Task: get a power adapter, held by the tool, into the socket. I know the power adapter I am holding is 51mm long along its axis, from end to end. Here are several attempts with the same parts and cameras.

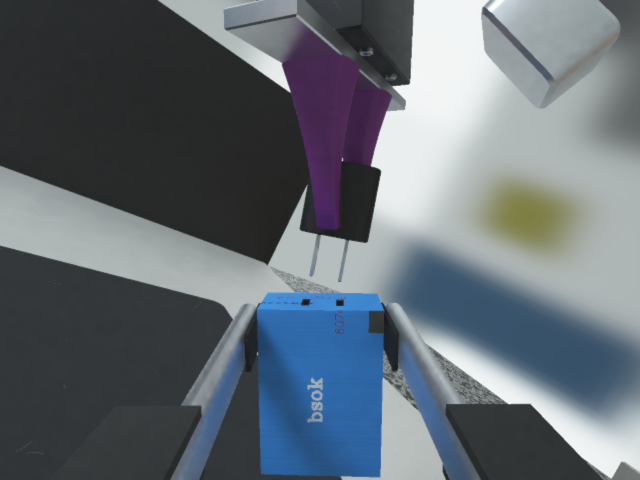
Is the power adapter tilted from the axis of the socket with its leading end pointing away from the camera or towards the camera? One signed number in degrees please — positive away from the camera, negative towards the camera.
-5
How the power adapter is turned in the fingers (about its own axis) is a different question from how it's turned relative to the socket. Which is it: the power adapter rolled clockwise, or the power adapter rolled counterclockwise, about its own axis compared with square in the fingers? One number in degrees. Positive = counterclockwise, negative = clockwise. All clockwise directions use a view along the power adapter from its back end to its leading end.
20
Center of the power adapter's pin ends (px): [325, 278]
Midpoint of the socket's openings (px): [322, 302]

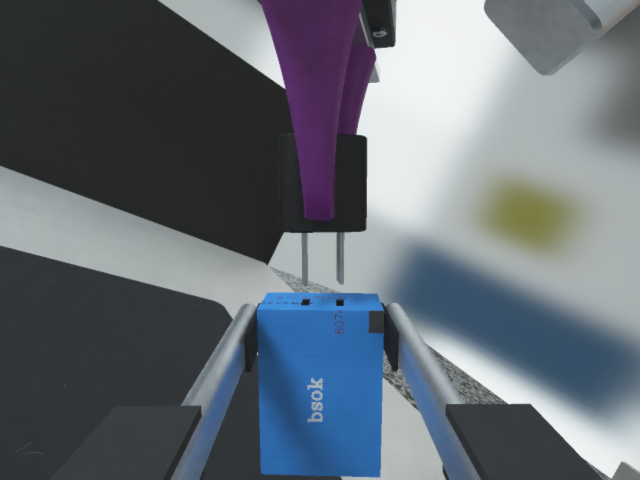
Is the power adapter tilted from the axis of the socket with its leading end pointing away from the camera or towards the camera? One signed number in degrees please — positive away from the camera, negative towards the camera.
-2
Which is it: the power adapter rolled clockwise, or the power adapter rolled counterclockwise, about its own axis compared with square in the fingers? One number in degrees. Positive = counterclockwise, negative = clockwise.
21
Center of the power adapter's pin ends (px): [322, 283]
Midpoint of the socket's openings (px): [322, 302]
